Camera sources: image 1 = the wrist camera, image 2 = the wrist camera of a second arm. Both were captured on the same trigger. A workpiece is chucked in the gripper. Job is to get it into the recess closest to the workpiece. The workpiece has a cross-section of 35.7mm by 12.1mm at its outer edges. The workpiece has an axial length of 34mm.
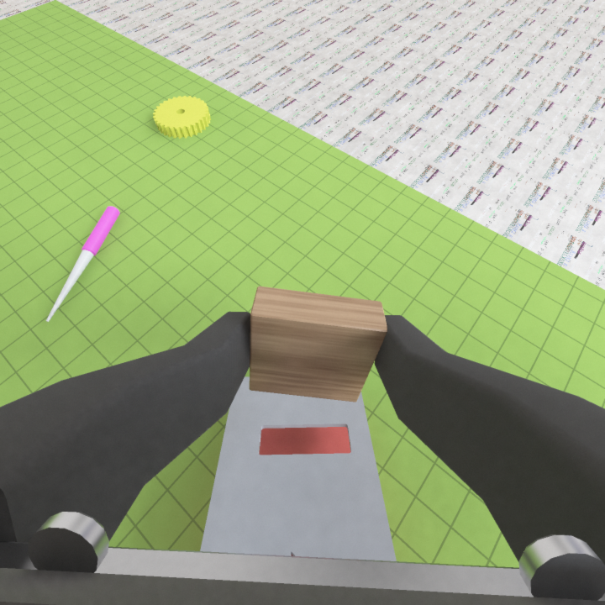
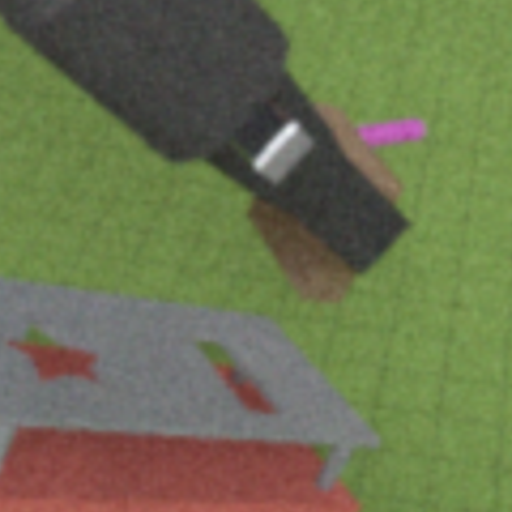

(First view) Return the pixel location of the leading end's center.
[304, 381]
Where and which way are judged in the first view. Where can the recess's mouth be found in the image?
[304, 438]
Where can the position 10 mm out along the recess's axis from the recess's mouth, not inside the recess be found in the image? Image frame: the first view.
[304, 424]
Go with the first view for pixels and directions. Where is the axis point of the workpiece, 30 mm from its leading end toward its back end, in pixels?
[317, 318]
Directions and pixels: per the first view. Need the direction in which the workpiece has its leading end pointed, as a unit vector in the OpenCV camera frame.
[-0.12, 0.74, 0.66]
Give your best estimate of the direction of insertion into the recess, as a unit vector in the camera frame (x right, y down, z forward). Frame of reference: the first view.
[0.01, 0.81, 0.58]
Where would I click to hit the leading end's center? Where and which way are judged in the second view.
[291, 257]
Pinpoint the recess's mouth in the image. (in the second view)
[234, 371]
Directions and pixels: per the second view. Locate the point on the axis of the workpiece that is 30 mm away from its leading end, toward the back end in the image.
[343, 157]
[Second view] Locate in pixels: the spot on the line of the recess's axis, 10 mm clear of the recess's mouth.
[250, 339]
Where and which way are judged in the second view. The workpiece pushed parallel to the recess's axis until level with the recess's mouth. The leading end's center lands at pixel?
[234, 371]
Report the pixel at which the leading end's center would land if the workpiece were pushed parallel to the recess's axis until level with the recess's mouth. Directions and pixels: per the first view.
[304, 438]
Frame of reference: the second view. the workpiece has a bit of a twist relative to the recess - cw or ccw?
cw
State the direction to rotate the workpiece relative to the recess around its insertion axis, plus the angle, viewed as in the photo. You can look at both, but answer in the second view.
counterclockwise, 3°
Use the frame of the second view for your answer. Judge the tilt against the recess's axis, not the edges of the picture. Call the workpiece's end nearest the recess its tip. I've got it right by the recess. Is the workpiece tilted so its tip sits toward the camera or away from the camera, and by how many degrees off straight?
Tip away from the camera, 10°
